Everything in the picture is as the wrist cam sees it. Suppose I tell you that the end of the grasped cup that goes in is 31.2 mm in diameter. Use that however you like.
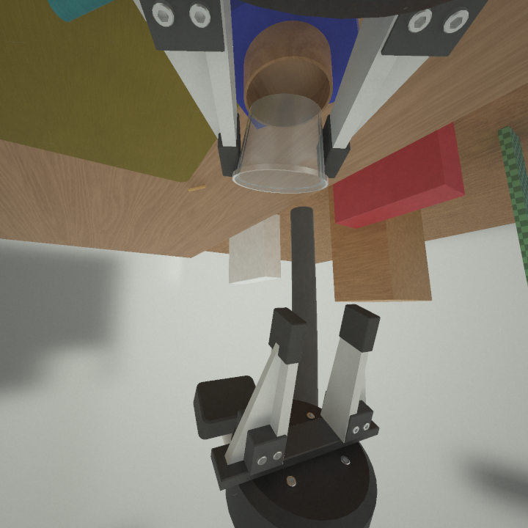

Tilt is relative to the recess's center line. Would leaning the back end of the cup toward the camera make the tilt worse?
No
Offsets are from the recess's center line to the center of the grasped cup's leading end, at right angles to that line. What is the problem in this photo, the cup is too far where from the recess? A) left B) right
A
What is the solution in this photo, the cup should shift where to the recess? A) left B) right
B
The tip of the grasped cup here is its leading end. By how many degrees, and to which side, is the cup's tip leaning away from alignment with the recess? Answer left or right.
6 degrees, right
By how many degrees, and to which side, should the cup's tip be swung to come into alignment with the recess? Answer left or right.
6 degrees, left
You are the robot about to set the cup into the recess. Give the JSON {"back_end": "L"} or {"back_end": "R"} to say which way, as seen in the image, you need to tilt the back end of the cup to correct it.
{"back_end": "R"}
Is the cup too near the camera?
Yes
